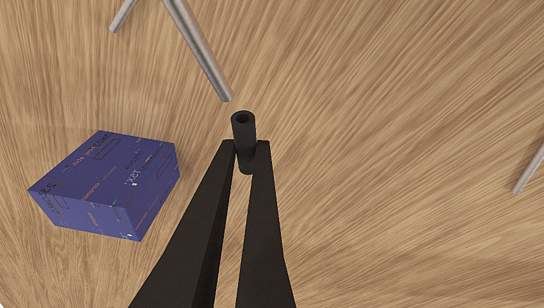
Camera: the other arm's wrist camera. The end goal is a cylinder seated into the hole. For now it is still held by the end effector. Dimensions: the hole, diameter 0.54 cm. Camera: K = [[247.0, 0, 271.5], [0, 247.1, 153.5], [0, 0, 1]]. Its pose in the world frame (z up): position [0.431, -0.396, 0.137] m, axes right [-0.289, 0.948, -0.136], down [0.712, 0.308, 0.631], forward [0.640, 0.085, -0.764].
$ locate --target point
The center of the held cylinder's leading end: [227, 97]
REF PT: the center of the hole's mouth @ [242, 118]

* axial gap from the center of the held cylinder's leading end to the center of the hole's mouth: 13.1 mm

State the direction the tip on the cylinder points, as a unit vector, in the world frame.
[0.81, 0.38, -0.44]

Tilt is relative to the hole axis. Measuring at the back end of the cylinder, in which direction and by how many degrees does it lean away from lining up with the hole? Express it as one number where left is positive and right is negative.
+13°

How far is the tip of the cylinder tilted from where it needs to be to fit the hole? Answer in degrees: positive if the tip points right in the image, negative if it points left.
+13°
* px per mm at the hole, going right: 2.7

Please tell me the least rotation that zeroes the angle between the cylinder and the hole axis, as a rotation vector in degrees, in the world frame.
[3, -15, -9]

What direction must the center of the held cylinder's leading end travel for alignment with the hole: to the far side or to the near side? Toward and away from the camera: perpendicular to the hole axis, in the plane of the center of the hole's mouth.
far side

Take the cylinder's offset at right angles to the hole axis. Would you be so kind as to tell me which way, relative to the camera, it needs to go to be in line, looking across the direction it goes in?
Away from the camera

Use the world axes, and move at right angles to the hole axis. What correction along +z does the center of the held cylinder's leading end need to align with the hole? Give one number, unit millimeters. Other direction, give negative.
-4.8
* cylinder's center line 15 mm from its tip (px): [208, 62]
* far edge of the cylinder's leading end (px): [226, 93]

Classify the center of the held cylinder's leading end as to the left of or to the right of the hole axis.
left

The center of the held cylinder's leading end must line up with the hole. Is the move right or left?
right
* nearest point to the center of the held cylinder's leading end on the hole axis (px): [239, 89]
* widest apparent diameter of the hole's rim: 14 px
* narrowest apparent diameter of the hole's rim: 10 px
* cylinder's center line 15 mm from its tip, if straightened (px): [220, 53]

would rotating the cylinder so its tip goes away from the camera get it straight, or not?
no
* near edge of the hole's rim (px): [243, 123]
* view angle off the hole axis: 48°
